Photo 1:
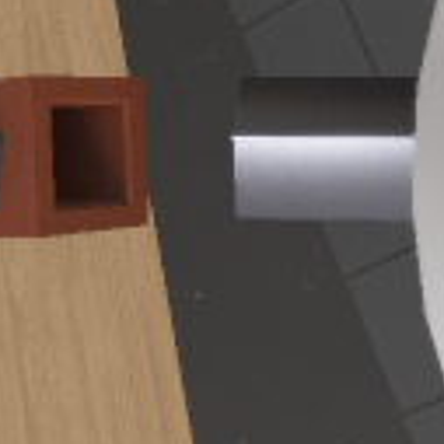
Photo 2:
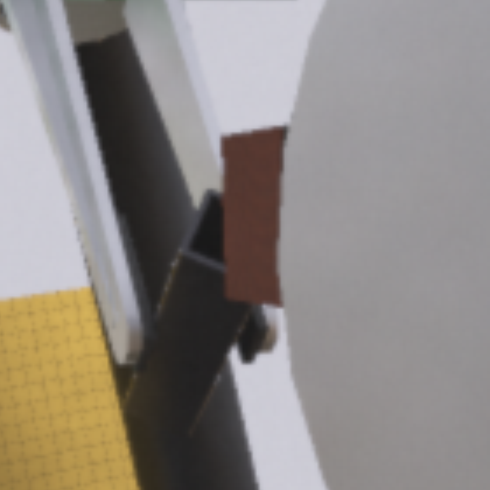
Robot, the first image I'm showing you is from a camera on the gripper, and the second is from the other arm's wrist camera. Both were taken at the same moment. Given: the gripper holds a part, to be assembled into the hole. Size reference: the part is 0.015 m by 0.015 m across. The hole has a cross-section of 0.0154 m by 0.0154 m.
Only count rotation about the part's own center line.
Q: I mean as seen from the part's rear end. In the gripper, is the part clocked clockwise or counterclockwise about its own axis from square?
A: counterclockwise
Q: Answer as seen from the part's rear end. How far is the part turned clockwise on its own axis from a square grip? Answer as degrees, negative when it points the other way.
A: -33
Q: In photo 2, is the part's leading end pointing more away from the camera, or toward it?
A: toward
